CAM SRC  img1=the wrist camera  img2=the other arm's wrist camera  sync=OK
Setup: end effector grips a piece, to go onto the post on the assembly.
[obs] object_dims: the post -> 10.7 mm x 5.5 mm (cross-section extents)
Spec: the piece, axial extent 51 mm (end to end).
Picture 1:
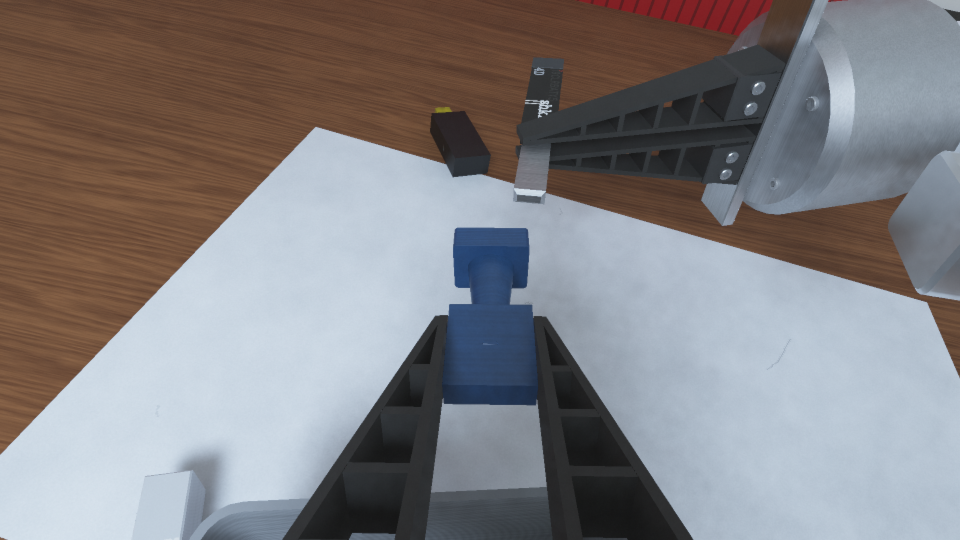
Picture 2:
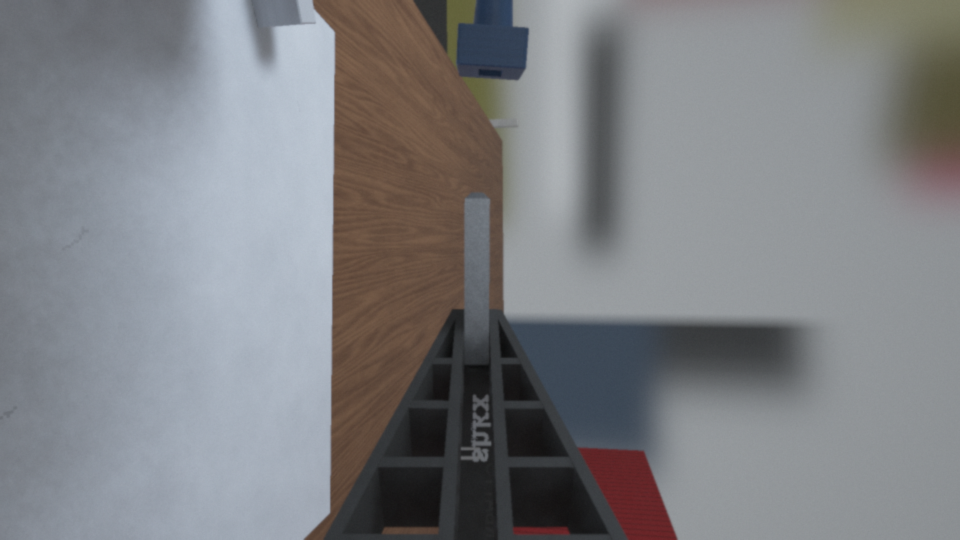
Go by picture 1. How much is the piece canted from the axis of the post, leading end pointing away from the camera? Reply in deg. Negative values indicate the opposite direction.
4

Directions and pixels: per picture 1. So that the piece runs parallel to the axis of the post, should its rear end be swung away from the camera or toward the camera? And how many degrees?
4 degrees away

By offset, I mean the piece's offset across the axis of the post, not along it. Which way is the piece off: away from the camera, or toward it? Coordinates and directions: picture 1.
toward

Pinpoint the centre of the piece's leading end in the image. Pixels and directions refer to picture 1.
(491, 248)

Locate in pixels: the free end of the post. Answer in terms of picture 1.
(528, 198)

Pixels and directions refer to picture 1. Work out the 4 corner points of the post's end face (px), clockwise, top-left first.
(517, 194), (541, 196), (540, 203), (516, 201)

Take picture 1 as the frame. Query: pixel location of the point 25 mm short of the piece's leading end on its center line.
(490, 310)

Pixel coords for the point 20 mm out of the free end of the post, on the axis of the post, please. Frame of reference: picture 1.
(523, 238)

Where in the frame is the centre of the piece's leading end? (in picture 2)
(490, 73)

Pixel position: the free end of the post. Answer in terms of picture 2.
(477, 193)

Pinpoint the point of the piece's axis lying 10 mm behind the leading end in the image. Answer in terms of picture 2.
(492, 28)

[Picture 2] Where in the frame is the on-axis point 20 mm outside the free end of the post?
(477, 104)

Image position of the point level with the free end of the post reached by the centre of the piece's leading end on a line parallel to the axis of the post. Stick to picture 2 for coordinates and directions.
(489, 195)

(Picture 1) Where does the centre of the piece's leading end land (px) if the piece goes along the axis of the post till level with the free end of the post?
(503, 189)
